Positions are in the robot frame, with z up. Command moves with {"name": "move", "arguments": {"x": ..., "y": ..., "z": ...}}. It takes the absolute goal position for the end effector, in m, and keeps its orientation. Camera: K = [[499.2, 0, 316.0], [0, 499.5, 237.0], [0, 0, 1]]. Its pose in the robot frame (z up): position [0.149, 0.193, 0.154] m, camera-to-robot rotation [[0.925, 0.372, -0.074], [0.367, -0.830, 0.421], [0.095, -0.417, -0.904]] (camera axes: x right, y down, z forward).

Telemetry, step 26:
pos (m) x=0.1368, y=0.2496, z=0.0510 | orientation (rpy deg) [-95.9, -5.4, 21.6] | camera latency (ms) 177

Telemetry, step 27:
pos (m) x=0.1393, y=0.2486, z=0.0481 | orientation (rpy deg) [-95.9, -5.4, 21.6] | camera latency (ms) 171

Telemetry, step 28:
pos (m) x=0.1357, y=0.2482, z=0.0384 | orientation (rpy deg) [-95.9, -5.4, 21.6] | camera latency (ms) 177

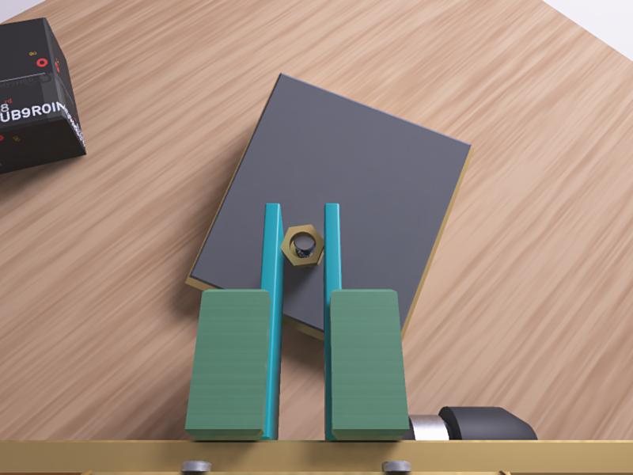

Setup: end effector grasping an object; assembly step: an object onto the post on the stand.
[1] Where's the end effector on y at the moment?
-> 0.2482
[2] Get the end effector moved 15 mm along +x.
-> {"name": "move", "arguments": {"x": 0.1507, "y": 0.2482, "z": 0.0384}}
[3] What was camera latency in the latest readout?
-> 177 ms
